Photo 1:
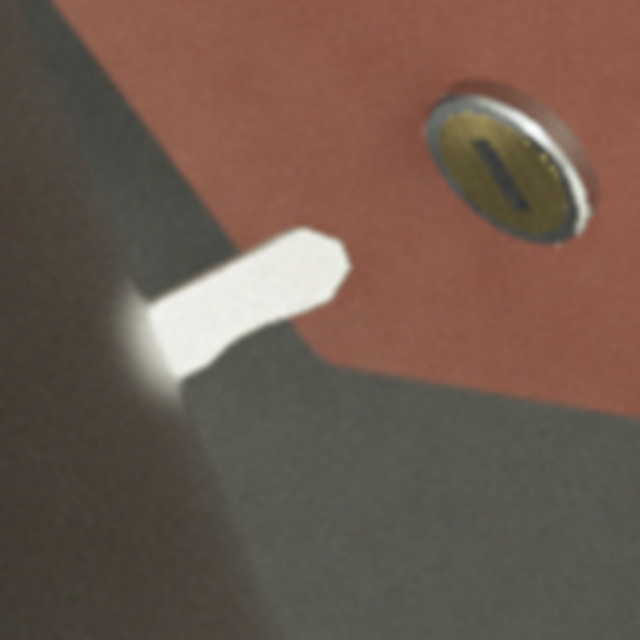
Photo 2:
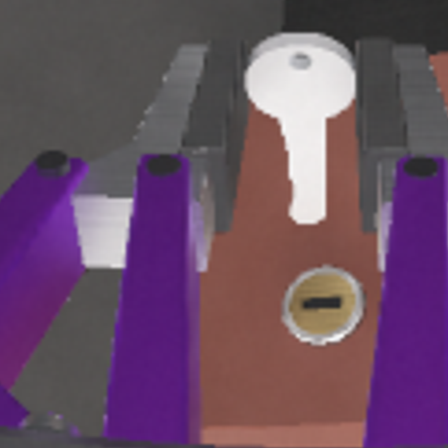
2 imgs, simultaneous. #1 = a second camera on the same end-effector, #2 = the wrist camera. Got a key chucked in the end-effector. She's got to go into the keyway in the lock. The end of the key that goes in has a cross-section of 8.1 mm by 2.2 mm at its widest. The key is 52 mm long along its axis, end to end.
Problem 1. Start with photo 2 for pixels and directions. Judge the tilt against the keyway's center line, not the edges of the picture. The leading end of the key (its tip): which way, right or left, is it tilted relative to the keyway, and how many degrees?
Left, 16°
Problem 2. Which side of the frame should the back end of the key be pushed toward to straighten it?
Left
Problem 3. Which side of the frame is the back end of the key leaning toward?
Right
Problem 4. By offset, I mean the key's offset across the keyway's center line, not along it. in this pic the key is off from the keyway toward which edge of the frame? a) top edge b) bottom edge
a
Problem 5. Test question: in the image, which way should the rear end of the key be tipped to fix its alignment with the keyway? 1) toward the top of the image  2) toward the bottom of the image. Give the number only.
2
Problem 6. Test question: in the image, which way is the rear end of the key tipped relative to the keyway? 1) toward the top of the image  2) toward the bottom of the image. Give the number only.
1
